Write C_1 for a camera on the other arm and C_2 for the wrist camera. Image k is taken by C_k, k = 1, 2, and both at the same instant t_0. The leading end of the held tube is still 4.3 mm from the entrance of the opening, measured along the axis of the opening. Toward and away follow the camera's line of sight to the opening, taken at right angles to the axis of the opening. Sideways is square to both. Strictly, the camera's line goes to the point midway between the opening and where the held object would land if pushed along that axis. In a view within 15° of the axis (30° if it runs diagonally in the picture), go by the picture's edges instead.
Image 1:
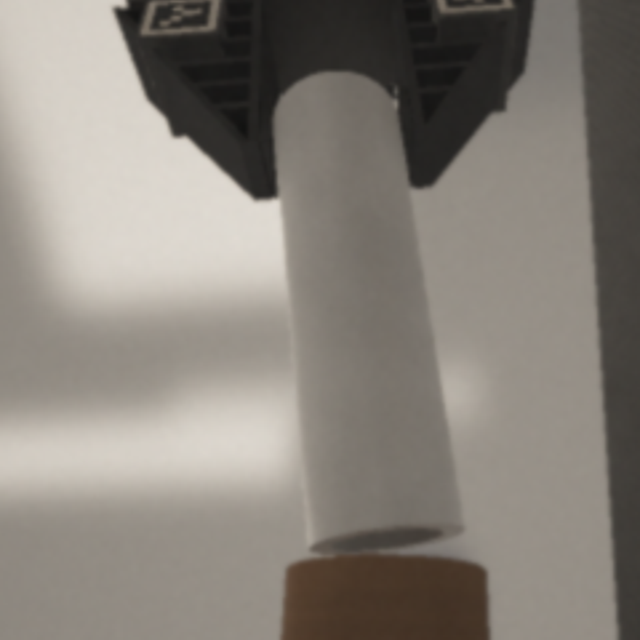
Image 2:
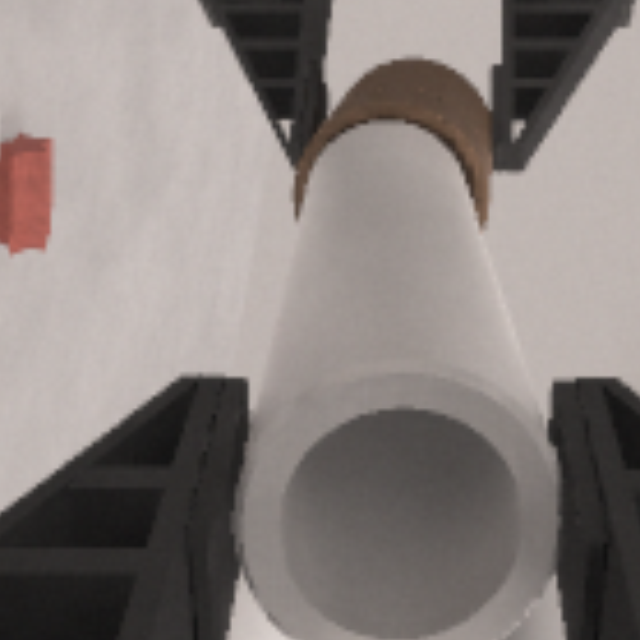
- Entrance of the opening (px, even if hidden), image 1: [386, 569]
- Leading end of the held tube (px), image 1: [387, 540]
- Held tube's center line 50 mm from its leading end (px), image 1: [353, 266]
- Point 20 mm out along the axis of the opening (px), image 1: [388, 448]
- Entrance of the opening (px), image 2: [390, 200]
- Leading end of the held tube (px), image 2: [386, 200]
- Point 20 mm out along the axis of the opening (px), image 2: [372, 246]
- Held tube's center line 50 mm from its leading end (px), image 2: [392, 338]
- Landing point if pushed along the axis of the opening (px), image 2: [389, 191]
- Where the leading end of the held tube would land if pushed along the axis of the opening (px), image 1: [387, 568]
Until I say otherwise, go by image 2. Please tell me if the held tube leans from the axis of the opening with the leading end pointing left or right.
Left
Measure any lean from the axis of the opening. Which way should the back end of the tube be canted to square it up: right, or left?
It should be canted left.
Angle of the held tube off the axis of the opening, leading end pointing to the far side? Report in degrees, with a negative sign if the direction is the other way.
4
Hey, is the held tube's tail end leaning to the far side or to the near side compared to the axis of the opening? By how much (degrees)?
Near side, 4°
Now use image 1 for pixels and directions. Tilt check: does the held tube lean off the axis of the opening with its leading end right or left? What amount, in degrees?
Right, 8°
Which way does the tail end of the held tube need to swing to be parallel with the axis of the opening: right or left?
Right
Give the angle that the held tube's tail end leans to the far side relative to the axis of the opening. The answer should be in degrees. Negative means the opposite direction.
-2
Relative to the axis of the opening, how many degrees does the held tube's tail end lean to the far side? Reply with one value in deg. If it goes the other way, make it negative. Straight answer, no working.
-2
